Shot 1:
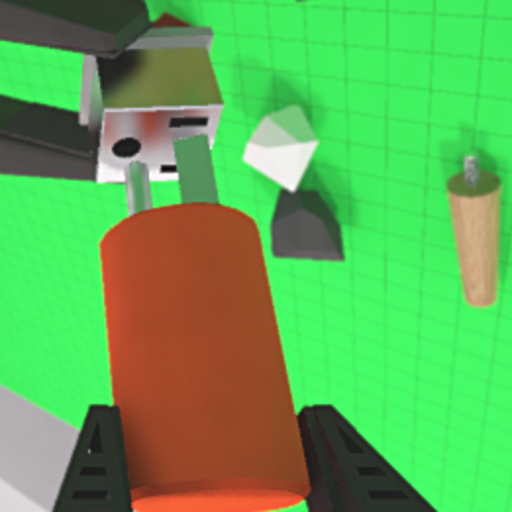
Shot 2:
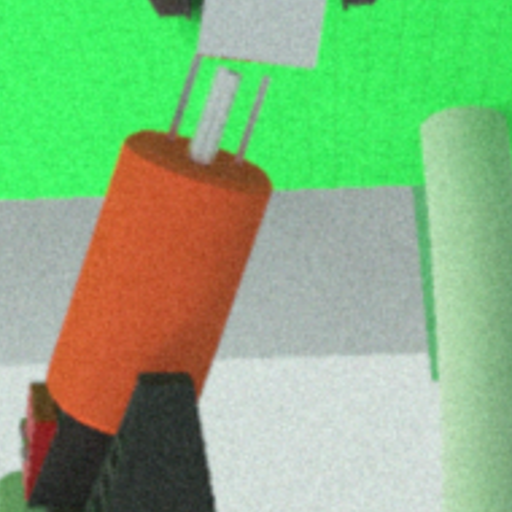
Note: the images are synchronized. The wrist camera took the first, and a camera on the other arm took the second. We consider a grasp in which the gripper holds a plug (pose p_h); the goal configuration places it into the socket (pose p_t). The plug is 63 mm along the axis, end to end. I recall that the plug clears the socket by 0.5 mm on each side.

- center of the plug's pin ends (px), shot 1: (165, 161)
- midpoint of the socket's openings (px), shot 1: (156, 147)
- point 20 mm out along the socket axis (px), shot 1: (173, 225)
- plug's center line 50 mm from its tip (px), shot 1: (202, 417)
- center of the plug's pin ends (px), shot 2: (232, 65)
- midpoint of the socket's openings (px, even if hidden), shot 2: (242, 51)
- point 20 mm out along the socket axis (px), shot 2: (225, 162)
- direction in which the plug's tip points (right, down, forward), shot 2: [0.32, -0.94, -0.08]
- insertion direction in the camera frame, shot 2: [0.15, -0.98, -0.14]
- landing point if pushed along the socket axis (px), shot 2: (235, 48)
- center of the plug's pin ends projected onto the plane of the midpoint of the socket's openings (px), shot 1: (163, 150)
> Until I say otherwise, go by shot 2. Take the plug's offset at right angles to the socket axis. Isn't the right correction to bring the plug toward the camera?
Yes
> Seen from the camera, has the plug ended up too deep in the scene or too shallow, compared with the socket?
Too deep
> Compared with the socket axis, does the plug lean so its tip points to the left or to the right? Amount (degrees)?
right, 10°
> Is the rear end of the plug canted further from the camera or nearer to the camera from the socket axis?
nearer
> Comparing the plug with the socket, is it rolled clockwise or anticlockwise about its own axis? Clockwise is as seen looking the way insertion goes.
anticlockwise
